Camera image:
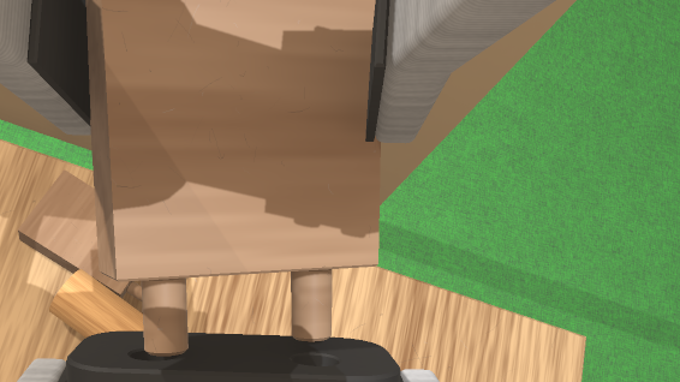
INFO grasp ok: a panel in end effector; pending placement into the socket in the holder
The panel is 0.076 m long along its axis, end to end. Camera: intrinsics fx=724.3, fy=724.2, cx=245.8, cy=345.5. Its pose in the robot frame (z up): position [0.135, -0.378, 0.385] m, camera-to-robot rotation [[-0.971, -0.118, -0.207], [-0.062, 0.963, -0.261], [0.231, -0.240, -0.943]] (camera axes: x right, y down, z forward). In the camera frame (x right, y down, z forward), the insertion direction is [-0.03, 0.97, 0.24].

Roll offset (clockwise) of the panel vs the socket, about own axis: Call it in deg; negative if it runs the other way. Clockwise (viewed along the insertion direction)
-21
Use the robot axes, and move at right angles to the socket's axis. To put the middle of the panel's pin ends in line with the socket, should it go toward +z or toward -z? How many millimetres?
+z, 4.1 mm
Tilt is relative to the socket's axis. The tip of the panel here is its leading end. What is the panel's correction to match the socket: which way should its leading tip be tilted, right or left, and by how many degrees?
Left, 3 degrees
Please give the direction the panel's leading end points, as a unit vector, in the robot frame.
[-0.18, 0.89, -0.42]
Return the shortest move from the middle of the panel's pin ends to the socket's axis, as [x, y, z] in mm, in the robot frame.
[1.9, 2.5, 4.1]
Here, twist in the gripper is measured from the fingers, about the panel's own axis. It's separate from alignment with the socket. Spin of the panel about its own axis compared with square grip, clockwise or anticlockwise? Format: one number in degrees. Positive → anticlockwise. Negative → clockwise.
29
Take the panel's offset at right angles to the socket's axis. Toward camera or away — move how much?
5.0 mm toward the camera.
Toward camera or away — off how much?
5.0 mm away from the camera.
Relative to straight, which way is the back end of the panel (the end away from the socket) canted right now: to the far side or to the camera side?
Far side
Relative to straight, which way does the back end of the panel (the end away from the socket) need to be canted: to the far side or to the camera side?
Camera side
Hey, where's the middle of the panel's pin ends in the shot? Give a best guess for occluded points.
x=241, y=344
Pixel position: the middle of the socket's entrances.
x=234, y=356
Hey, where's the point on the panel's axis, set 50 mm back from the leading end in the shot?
x=235, y=23
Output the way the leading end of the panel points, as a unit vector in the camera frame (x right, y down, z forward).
[0.02, 0.98, 0.20]
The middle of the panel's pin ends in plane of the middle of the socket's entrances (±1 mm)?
Yes
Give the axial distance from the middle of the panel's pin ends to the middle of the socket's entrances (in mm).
0.7 mm
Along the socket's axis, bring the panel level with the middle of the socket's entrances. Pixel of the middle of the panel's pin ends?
x=241, y=349
